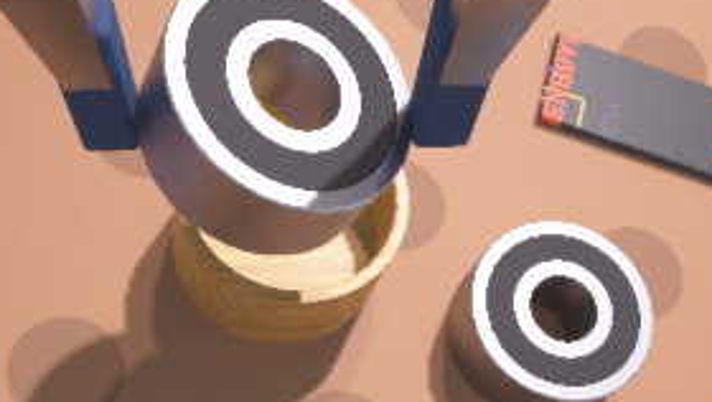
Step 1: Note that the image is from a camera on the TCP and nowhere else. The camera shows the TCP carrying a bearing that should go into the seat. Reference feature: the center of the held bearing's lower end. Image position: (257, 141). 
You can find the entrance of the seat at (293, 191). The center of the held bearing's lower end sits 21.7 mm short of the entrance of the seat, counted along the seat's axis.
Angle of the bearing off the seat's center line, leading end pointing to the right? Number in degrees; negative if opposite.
-14.4

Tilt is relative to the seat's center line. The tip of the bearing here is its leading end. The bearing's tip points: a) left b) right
a

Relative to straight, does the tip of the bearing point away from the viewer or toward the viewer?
toward

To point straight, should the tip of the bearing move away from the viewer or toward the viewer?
away

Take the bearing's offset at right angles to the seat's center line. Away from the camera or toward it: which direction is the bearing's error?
Toward the camera.

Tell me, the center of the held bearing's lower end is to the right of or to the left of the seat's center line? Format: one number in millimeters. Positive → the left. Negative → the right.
7

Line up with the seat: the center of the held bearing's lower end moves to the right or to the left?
right
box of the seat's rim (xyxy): [188, 99, 395, 288]
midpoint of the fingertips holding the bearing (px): (275, 126)
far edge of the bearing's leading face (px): (280, 45)
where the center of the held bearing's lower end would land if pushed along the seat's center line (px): (241, 218)
